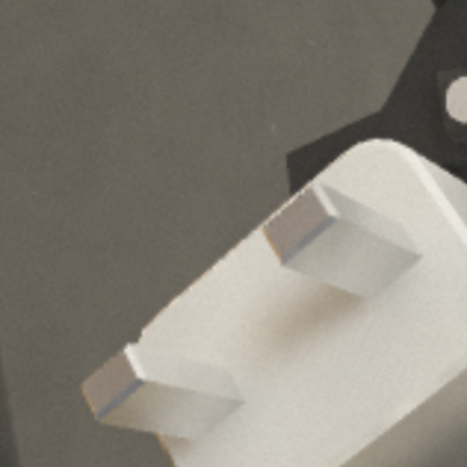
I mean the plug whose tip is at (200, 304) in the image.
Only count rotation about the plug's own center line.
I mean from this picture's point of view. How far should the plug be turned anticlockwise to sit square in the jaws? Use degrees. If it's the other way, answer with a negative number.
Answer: -28
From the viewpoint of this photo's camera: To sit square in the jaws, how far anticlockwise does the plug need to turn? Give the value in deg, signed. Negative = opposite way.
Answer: -28
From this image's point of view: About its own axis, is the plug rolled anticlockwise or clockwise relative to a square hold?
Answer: anticlockwise
